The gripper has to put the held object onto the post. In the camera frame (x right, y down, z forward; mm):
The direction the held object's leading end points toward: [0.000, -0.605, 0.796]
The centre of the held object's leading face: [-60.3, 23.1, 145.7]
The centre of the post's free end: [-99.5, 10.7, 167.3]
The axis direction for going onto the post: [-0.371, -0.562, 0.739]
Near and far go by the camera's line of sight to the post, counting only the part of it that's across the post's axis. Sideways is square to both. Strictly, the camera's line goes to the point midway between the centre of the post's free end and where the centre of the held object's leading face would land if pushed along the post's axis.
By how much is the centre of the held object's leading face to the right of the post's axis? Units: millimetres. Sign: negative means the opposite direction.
+25.2
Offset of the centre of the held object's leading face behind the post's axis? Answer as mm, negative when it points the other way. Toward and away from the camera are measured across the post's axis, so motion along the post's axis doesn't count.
-10.7
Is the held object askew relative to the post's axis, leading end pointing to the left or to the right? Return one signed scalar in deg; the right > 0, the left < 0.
+21
